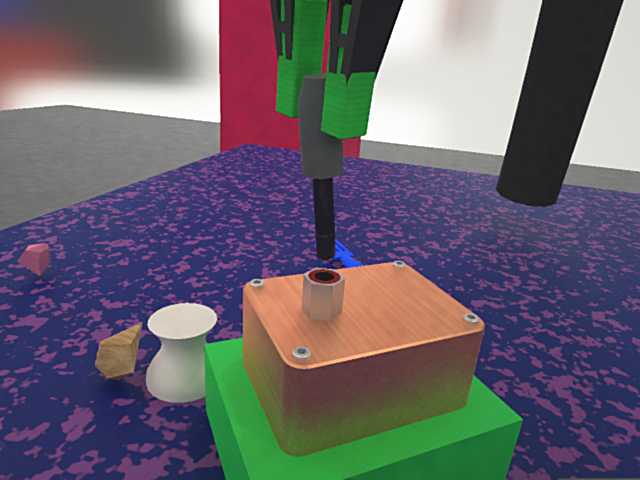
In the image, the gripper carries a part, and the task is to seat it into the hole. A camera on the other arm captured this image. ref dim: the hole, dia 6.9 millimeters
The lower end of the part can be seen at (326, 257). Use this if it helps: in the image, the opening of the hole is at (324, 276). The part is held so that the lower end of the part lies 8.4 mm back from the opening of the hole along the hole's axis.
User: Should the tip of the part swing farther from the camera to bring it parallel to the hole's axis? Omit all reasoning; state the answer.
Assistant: No

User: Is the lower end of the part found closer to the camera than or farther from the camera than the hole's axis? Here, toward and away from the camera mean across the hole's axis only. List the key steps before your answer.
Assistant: Tip at (326, 257), hole at (324, 276)
Gap along the axis ≈ 8.4 mm
Pushed straight in, it lands at (324, 279)
Its miss has a component of 3.5 px closer to the camera
Scale that way ≈ 1.32 px/mm
Offset = 3.5 / 1.32 = 2.7 mm
=> Closer

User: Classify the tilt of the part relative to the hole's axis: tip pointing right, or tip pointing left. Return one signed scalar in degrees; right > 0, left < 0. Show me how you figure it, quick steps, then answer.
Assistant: Tip at (326, 257)
50 mm back along its center line: (319, 102)
If it were straight, that would be at (338, 99)
The difference has a component of 18.2 px left
At about 3.53 px/mm, that's 18.2 / 3.53 = 5.2 mm
Its top leans asin(5.2 / 50) = 6° that way, so its tip points right
=> 6
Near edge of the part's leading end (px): (325, 260)
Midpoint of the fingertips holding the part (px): (319, 123)
